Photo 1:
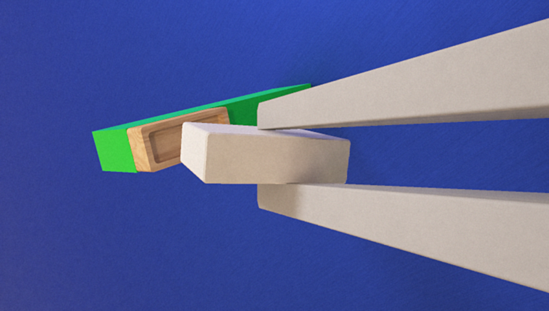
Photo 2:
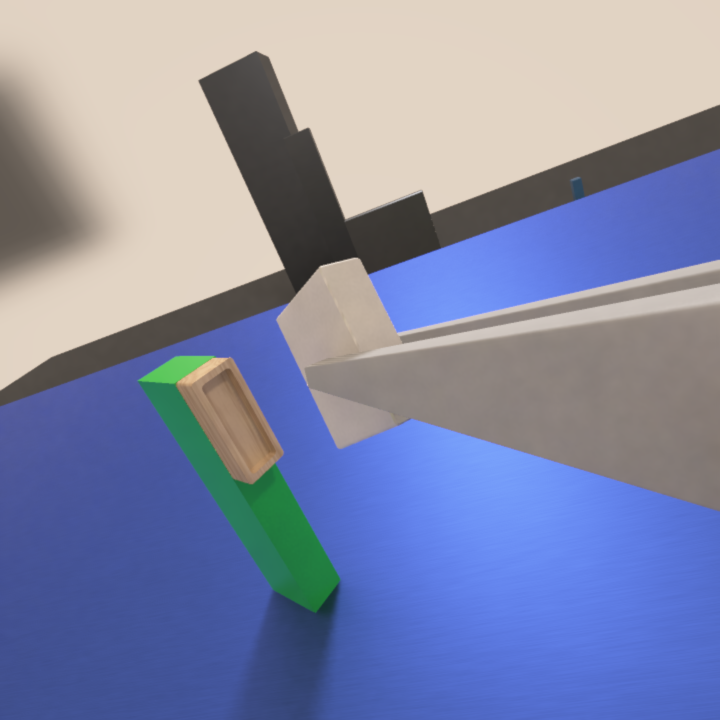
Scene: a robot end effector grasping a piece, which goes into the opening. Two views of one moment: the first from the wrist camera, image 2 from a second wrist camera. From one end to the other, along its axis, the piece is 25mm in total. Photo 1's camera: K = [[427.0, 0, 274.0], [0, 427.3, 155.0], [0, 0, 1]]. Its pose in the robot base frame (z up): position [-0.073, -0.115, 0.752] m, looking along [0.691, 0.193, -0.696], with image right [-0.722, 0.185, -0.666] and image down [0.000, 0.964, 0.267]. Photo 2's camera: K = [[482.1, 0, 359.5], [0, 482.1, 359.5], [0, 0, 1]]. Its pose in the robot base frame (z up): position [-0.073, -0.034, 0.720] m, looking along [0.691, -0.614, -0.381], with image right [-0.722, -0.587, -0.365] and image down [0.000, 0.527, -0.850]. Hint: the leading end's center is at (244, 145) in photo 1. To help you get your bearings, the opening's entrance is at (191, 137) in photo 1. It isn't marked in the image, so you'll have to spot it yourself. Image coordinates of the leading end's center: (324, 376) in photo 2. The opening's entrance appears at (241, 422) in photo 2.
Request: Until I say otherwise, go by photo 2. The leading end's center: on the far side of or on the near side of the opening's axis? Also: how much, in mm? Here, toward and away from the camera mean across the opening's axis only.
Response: 11.5 mm to the near side
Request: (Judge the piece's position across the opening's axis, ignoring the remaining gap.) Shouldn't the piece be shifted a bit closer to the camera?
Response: No
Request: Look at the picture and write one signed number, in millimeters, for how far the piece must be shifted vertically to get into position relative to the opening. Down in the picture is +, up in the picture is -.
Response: +14.8 mm
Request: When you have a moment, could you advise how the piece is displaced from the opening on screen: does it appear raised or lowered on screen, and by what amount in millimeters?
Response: Raised, 14.8 mm
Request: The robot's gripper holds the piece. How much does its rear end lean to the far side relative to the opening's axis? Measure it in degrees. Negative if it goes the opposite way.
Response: -18
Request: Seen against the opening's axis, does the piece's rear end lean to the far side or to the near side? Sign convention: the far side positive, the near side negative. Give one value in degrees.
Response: -18
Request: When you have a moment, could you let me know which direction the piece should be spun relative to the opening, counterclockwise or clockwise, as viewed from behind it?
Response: Counterclockwise
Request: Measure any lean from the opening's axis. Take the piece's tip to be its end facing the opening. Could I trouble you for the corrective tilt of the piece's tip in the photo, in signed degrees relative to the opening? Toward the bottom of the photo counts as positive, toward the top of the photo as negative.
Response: -17°
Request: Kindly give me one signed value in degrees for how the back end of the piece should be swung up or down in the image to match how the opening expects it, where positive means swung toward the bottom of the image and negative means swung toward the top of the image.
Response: +17°
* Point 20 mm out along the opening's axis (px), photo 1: (225, 135)
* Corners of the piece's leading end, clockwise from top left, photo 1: (182, 121), (303, 129), (299, 165), (180, 162)
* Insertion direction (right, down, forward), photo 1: [-0.72, 0.00, 0.69]
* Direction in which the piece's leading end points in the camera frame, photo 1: [-0.38, -0.15, 0.91]
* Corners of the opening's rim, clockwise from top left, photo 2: (200, 387), (229, 366), (277, 452), (252, 475)
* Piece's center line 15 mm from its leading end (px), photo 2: (353, 354)
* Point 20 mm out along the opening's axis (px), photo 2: (278, 428)
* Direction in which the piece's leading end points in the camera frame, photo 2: [-0.48, 0.33, 0.81]
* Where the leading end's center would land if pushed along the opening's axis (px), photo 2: (215, 372)
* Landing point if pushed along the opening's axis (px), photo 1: (148, 147)
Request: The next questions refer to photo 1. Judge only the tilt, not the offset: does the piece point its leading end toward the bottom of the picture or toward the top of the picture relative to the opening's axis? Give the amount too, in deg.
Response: 8 degrees up
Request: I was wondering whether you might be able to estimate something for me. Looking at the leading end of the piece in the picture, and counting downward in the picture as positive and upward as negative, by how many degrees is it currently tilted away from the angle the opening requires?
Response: -8°
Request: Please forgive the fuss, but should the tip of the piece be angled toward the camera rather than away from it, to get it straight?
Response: Yes
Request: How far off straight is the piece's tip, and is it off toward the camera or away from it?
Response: 24°, away from the camera
